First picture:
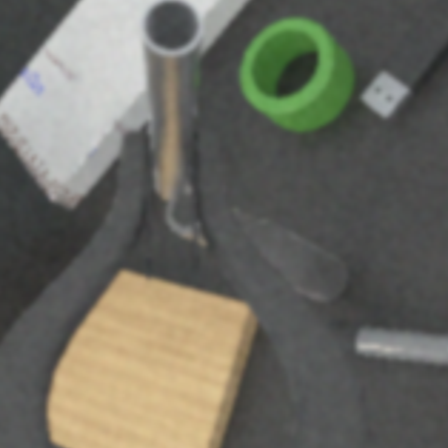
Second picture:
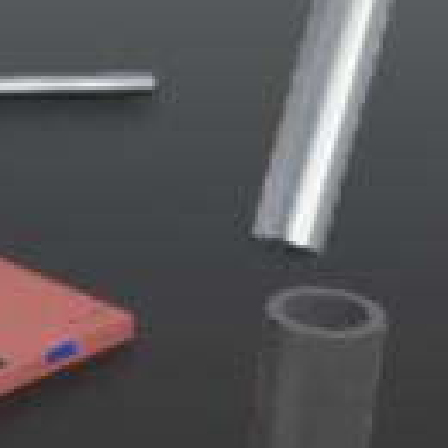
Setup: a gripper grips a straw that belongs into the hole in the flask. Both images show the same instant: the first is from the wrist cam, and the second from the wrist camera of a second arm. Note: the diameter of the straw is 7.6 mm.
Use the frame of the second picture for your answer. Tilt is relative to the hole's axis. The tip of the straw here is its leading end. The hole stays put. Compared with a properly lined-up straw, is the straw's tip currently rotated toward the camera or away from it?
The tip is rotated 33° toward the camera.
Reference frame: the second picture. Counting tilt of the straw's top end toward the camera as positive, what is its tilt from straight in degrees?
-33°
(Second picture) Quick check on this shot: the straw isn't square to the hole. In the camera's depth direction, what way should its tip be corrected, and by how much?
Away from the camera, 33°
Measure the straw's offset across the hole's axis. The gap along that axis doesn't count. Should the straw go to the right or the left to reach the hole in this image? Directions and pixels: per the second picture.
The right
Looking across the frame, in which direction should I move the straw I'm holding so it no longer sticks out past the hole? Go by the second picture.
To the right.
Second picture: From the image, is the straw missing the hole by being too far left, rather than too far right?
Yes
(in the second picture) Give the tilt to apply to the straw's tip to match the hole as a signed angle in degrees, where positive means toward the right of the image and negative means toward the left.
+8°
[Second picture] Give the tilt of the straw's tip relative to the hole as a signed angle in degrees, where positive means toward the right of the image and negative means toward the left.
-8°
